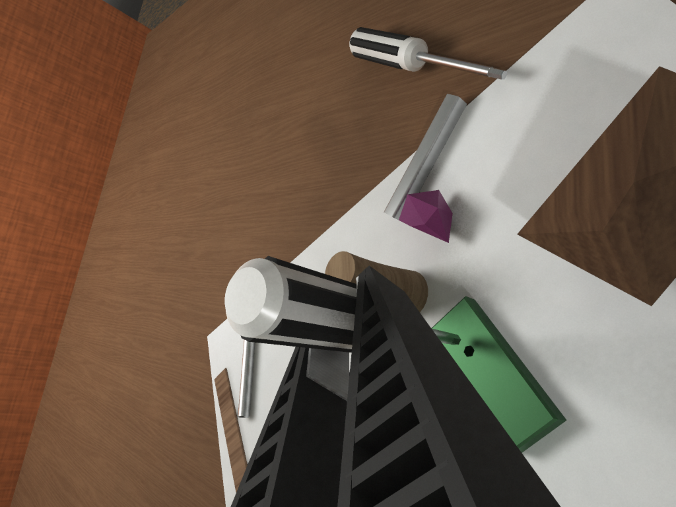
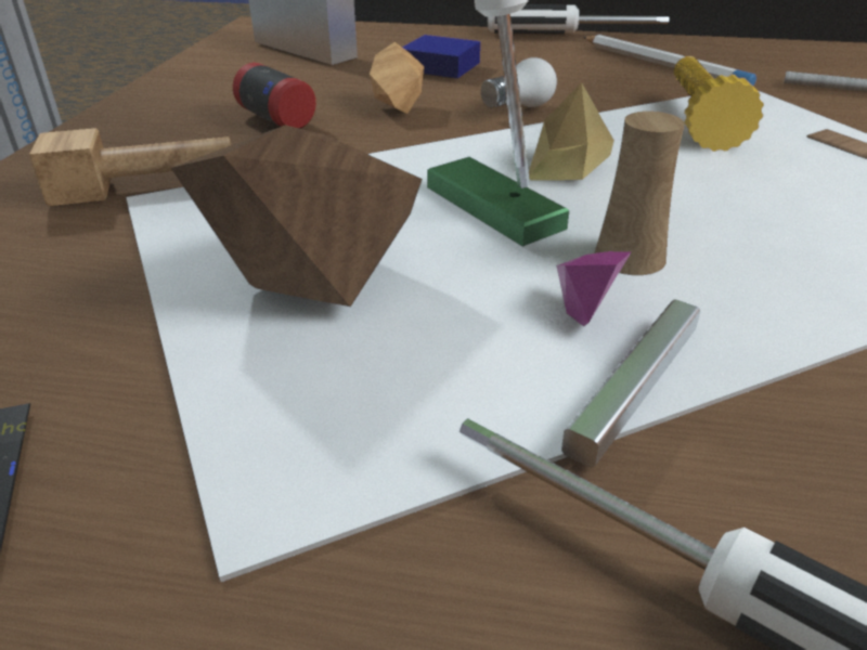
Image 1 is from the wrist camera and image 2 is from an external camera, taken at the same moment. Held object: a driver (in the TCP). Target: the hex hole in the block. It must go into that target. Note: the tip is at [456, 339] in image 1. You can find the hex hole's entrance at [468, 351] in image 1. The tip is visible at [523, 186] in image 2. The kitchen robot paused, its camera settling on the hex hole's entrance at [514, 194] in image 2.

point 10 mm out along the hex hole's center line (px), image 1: [458, 348]
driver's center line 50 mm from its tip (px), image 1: [411, 330]
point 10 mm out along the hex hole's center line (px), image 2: [515, 174]
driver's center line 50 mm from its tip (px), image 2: [510, 71]
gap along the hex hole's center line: 0.0064 m
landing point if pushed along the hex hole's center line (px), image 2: [522, 199]
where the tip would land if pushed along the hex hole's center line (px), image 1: [462, 341]
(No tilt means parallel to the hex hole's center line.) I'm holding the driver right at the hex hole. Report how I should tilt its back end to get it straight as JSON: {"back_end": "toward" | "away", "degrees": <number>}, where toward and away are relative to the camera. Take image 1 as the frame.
{"back_end": "away", "degrees": 11}
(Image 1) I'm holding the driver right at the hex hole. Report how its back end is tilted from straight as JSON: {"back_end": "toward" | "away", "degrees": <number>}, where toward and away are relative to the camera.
{"back_end": "toward", "degrees": 11}
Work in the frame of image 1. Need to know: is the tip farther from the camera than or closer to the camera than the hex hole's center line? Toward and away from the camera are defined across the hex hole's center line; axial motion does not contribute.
farther
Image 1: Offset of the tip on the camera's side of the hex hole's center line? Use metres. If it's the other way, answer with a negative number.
-0.0045
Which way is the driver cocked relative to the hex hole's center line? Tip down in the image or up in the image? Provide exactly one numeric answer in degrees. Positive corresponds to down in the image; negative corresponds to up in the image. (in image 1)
-1
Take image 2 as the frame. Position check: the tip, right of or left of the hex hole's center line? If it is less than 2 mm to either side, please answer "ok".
right
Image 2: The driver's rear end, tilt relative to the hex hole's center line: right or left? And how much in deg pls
left, 10°
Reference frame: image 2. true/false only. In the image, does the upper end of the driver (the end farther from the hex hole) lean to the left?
true
